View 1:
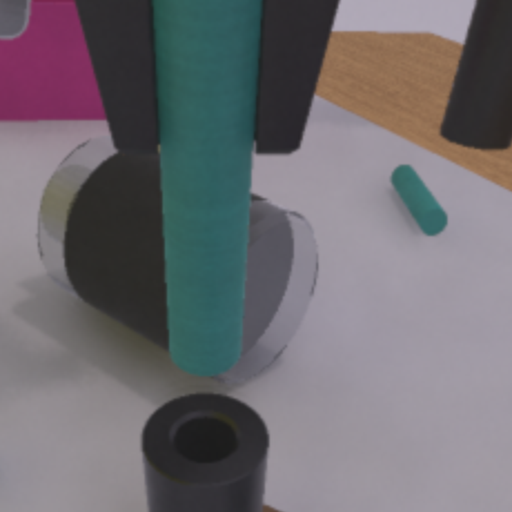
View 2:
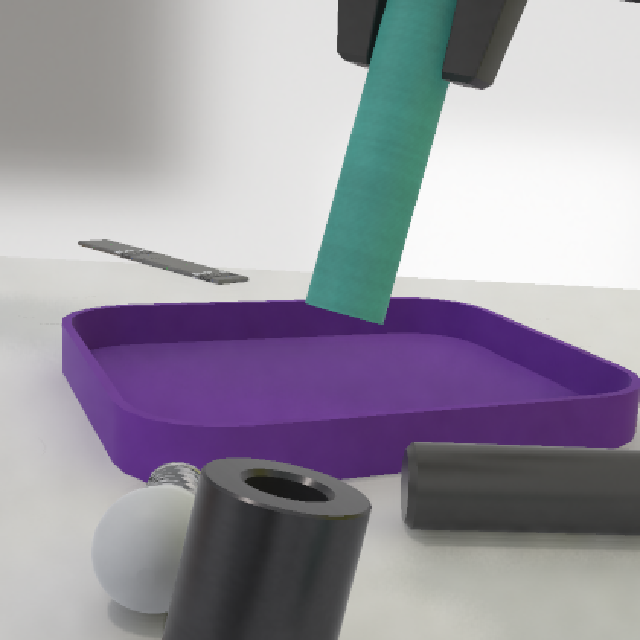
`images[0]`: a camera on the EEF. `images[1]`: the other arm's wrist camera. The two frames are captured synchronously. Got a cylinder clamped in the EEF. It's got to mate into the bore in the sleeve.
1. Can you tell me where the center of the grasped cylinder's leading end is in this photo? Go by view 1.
[205, 349]

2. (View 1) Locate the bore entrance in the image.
[205, 436]

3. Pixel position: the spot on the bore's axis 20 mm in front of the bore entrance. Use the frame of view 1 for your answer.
[204, 351]

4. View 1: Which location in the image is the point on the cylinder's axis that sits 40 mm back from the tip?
[206, 87]

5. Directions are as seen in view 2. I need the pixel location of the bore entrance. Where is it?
[287, 485]

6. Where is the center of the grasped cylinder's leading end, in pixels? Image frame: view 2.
[344, 313]

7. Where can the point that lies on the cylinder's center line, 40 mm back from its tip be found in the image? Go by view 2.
[421, 30]

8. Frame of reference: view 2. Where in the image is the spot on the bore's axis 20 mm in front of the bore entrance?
[322, 343]

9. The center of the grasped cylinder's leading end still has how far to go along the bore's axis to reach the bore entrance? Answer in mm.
24.3 mm

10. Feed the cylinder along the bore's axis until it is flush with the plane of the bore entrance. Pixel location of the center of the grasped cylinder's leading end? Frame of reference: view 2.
[303, 480]

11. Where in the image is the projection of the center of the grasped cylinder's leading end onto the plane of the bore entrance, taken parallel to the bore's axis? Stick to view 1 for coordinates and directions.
[205, 454]

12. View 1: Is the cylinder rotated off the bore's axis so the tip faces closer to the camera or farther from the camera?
farther

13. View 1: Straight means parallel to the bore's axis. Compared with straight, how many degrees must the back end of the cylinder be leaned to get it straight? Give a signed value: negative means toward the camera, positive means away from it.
+4°

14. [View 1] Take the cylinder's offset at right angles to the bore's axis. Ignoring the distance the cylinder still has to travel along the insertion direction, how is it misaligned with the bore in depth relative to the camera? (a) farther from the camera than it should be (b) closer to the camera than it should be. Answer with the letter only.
b

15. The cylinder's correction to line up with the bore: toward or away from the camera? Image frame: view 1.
Away

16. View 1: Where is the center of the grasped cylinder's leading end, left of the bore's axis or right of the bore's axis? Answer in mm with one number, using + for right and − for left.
0.1

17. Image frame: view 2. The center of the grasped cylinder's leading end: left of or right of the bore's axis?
right
